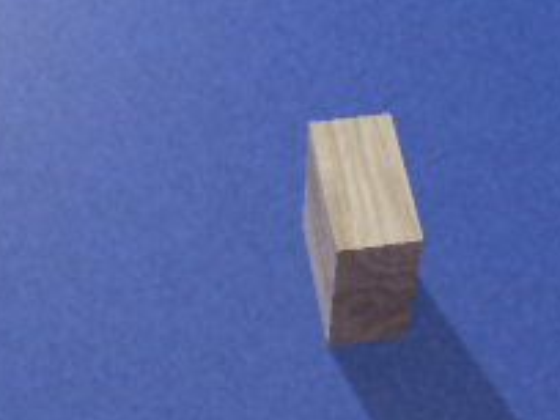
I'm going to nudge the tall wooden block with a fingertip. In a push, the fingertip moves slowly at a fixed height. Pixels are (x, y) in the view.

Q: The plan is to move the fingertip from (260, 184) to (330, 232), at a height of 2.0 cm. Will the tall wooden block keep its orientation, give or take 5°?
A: No.
